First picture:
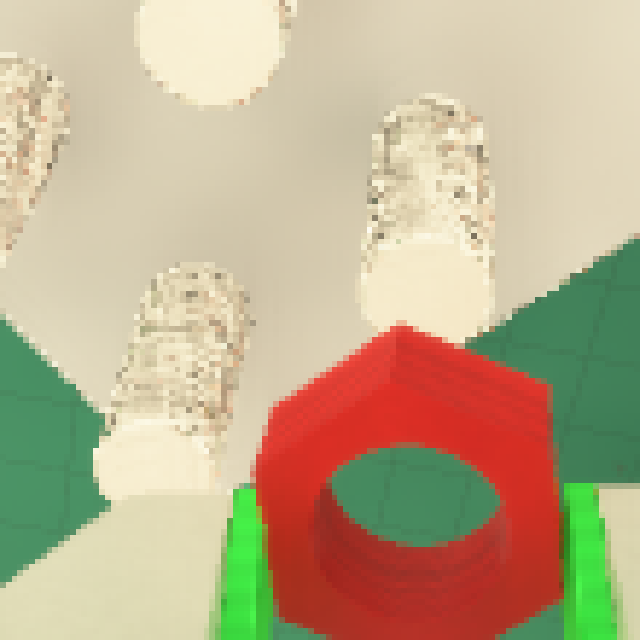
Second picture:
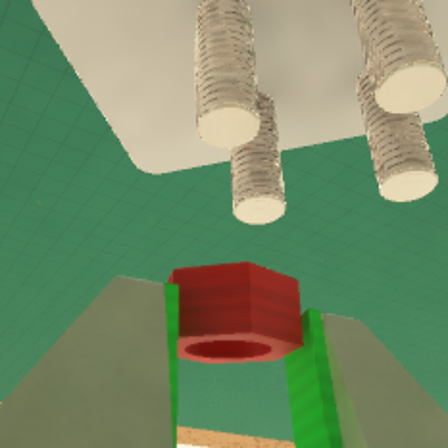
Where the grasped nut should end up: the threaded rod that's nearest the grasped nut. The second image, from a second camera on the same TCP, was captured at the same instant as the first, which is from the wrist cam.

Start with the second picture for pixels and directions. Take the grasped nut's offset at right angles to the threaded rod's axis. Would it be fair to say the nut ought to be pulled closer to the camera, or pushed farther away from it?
pulled
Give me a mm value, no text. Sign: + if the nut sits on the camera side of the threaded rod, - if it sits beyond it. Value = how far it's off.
-2.2
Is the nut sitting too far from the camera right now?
Yes
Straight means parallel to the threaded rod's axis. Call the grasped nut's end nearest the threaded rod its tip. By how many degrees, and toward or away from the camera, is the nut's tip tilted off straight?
8 degrees, toward the camera.
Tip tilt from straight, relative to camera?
8° toward the camera.
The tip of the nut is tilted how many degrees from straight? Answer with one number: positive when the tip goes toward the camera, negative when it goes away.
+8°
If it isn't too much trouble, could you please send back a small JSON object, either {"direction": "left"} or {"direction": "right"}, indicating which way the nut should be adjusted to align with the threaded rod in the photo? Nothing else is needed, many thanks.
{"direction": "right"}
